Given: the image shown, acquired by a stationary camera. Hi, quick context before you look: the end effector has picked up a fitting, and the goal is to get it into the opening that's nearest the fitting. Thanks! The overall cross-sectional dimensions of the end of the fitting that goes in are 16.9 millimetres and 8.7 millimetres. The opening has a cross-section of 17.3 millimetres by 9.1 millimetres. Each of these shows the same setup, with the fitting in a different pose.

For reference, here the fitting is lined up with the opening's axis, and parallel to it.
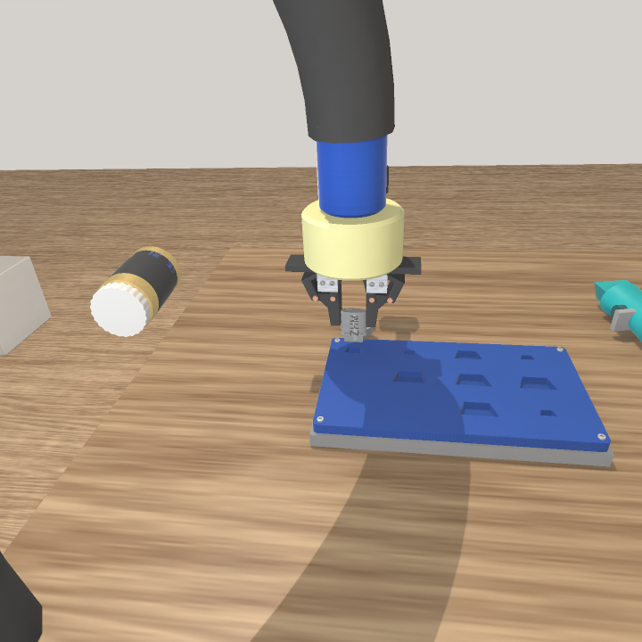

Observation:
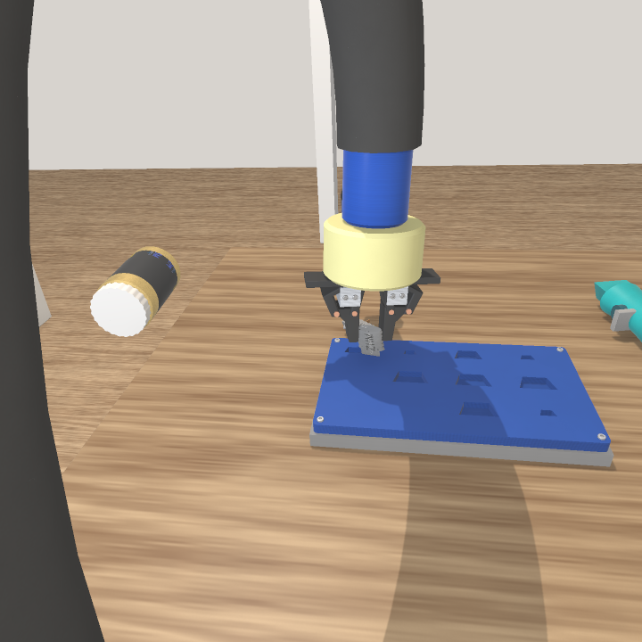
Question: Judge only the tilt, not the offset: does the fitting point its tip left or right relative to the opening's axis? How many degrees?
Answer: Right, 6°

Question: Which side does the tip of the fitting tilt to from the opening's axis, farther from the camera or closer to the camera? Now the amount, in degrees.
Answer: Farther, 14°

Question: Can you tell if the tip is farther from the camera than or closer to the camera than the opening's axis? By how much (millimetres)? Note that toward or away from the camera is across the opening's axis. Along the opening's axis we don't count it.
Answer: Closer, 5.2 mm
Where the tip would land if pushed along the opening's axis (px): (372,353)
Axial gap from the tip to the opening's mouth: 1.5 mm

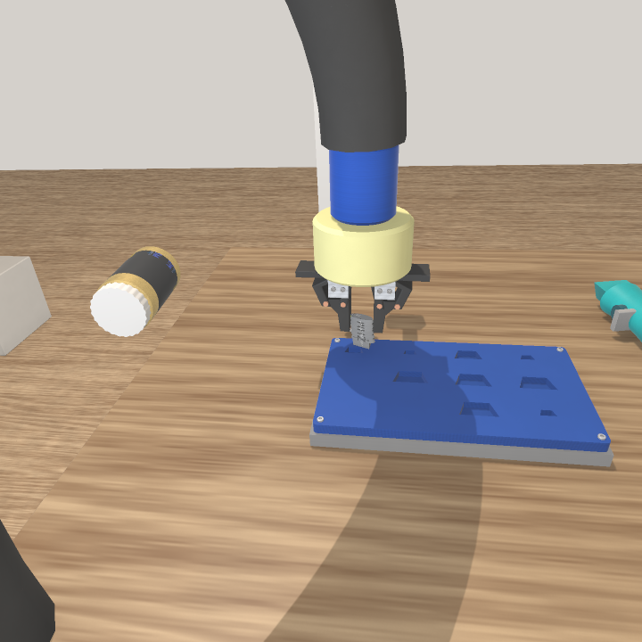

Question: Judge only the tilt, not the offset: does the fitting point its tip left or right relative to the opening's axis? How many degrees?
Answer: Right, 3°

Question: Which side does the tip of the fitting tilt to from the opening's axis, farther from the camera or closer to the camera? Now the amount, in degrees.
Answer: Farther, 2°

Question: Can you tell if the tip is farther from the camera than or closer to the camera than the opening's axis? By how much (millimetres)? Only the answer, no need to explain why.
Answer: Farther, 2.5 mm
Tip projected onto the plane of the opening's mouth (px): (363,348)
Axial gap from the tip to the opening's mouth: 4.2 mm

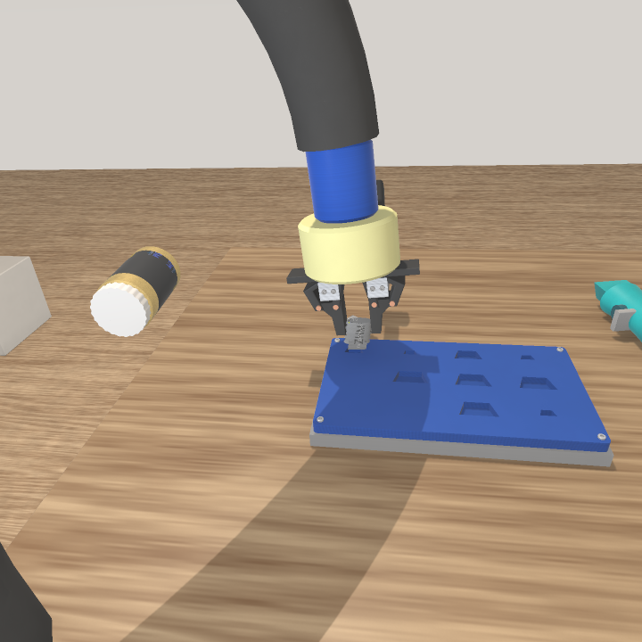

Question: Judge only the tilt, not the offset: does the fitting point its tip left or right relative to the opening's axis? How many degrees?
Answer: Left, 6°

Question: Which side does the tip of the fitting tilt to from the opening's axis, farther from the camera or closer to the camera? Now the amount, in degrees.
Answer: Farther, 7°

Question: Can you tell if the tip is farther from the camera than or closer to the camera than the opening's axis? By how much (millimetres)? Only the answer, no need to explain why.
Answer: Farther, 0.3 mm
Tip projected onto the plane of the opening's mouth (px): (356,349)
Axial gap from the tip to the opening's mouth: 3.5 mm

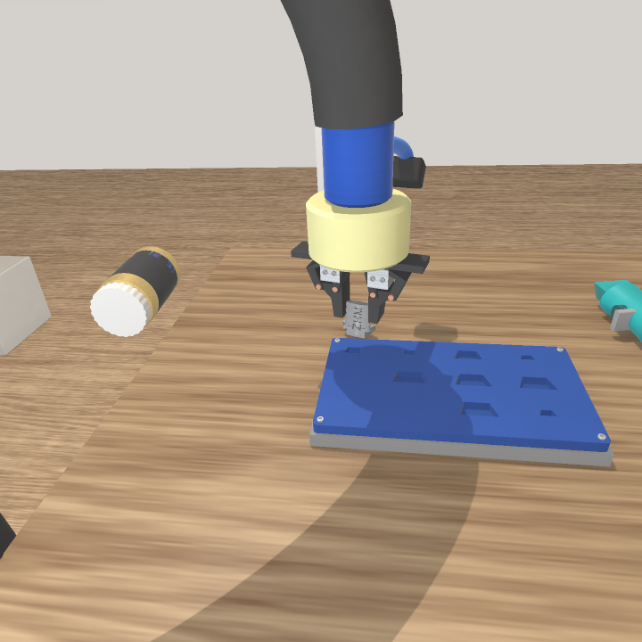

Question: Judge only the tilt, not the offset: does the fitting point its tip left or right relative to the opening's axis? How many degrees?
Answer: Left, 4°

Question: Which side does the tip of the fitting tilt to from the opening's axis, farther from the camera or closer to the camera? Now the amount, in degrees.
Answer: Closer, 8°

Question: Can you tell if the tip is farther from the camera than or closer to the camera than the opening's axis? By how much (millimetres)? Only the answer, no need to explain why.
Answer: Closer, 8.4 mm
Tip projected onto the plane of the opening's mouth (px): (357,355)
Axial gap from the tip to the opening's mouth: 21.5 mm

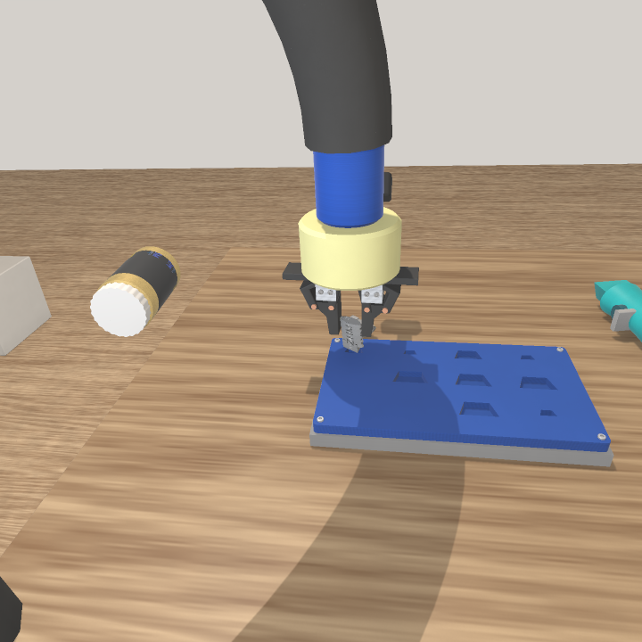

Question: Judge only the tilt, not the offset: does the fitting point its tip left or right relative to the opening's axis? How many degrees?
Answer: Right, 4°

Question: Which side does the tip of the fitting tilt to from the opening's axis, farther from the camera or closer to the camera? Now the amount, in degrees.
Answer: Farther, 5°

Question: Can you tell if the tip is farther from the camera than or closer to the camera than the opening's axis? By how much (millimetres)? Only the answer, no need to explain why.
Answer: Closer, 4.7 mm
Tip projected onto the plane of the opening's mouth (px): (353,352)
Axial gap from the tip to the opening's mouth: 5.8 mm

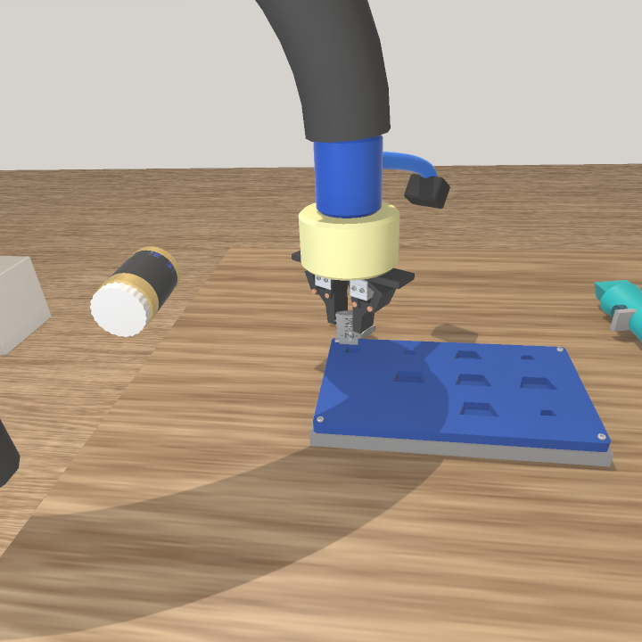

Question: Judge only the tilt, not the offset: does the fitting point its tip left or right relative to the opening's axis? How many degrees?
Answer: 0°

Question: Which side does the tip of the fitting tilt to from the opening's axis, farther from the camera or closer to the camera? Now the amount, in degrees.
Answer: 0°

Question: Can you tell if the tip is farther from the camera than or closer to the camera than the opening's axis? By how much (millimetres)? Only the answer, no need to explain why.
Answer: Closer, 0.3 mm
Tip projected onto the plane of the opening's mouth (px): (349,350)
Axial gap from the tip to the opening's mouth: 9.0 mm
